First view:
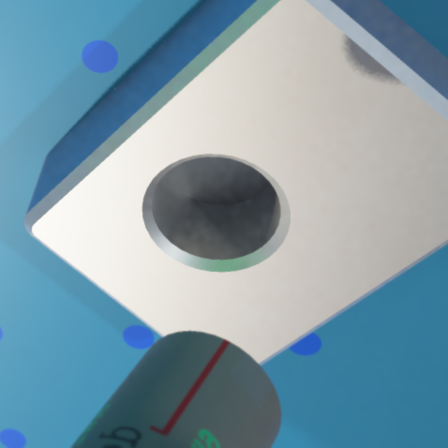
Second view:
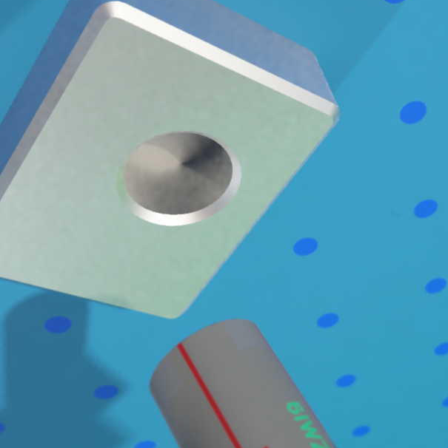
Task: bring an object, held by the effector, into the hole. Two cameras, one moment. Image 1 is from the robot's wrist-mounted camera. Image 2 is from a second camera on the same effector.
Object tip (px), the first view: (209, 394)
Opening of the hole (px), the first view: (214, 214)
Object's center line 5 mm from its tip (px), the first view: (191, 422)
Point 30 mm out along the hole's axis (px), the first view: (203, 390)
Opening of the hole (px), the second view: (180, 180)
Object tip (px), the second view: (204, 358)
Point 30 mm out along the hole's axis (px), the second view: (206, 342)
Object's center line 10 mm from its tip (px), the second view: (245, 427)
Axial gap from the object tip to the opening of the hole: 0.0314 m
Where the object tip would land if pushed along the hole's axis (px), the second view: (177, 186)
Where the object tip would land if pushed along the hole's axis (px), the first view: (220, 208)

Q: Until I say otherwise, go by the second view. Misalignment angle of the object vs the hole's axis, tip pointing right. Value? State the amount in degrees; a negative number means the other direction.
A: -19

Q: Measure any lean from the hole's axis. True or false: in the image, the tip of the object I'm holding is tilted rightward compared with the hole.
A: False

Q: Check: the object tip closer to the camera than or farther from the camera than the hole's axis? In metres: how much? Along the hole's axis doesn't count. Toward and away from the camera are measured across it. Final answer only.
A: 0.0010 m farther

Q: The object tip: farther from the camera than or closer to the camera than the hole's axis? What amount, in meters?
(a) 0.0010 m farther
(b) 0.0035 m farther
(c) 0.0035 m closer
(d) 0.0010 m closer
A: a

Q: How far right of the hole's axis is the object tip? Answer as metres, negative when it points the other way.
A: -0.0005

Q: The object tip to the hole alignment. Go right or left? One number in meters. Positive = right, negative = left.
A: 0.0005

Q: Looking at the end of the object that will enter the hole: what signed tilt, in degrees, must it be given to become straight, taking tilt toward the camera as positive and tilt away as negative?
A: -8°

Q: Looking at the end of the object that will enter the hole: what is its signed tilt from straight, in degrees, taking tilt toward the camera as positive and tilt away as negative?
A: 8°
